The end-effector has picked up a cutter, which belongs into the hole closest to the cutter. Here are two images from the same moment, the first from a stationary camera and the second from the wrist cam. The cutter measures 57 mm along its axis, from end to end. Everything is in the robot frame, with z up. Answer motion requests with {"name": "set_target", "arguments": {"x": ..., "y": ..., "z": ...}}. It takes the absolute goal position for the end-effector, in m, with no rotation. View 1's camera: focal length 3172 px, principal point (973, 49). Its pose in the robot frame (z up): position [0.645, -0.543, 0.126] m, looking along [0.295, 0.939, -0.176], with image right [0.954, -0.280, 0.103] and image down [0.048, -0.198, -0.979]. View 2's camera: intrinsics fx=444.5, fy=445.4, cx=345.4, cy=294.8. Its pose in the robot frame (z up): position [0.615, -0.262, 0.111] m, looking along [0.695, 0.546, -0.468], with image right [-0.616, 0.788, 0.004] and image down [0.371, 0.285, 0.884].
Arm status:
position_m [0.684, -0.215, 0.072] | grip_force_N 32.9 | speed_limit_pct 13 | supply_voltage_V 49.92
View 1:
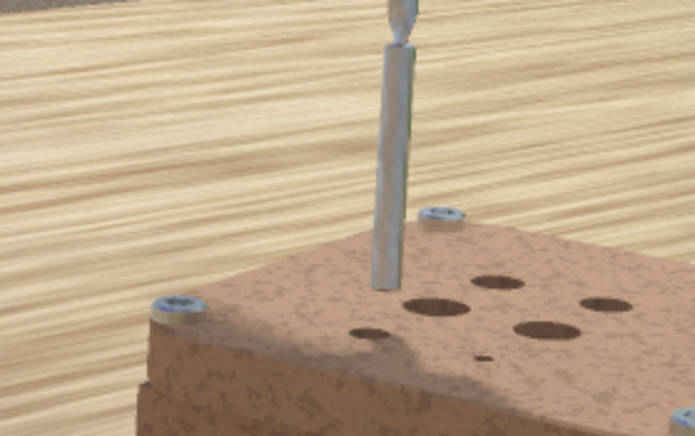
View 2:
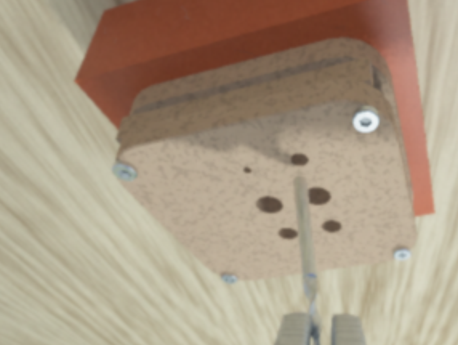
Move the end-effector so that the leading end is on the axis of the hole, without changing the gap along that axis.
{"name": "set_target", "arguments": {"x": 0.683, "y": -0.216, "z": 0.072}}
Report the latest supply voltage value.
49.92 V
